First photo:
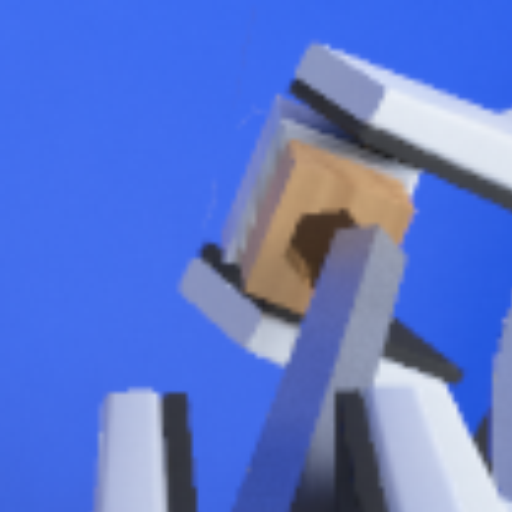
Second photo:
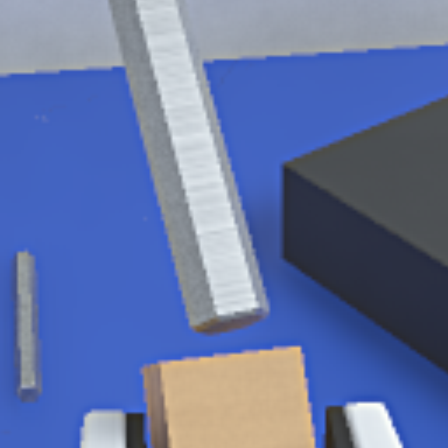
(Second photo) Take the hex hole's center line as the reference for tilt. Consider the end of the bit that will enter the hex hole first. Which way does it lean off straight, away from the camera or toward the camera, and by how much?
Toward the camera, 8.2°

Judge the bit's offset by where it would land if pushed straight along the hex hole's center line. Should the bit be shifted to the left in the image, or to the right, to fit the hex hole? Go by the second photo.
It should be shifted to the left.

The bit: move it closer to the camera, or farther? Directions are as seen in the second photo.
Farther

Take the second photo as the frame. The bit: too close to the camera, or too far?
Too close

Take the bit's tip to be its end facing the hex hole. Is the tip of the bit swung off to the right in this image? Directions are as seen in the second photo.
Yes.
